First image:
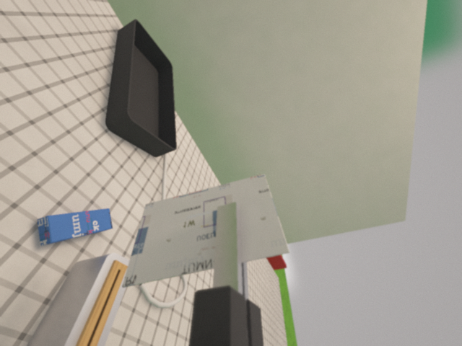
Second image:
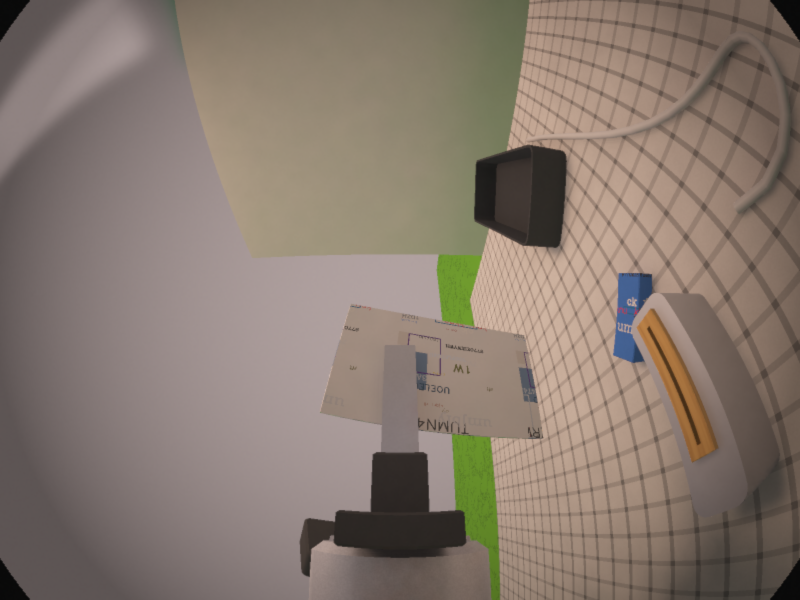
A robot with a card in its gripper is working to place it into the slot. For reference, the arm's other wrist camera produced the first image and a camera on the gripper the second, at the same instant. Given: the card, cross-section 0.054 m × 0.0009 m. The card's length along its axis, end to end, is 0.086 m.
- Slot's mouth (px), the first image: (102, 311)
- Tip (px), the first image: (135, 239)
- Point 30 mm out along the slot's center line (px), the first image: (136, 306)
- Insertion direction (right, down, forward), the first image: [-0.91, 0.30, 0.29]
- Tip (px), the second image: (534, 382)
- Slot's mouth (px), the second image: (674, 381)
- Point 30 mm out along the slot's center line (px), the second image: (625, 393)
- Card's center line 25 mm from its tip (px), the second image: (483, 376)
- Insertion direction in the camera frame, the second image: [1.00, 0.00, 0.00]
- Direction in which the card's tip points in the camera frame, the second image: [0.98, 0.18, 0.04]
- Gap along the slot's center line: 47.1 mm
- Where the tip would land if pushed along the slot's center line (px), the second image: (612, 372)
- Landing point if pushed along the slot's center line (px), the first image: (81, 253)

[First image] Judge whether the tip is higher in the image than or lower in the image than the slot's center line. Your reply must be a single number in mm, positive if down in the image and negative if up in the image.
-38.5

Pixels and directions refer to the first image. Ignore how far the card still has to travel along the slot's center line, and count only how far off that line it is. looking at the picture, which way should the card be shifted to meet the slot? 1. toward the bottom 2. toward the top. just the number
1

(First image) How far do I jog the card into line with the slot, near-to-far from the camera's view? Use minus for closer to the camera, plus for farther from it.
+17.7 mm

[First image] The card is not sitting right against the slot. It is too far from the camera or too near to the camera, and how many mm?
Too near to the camera, by 17.7 mm.

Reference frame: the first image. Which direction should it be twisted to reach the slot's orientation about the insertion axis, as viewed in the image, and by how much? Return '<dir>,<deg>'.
clockwise,2

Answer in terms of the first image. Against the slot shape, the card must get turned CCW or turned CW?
CW

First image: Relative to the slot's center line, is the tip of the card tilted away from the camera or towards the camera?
Towards

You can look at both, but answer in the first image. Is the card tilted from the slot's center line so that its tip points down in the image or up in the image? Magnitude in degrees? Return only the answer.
1° down
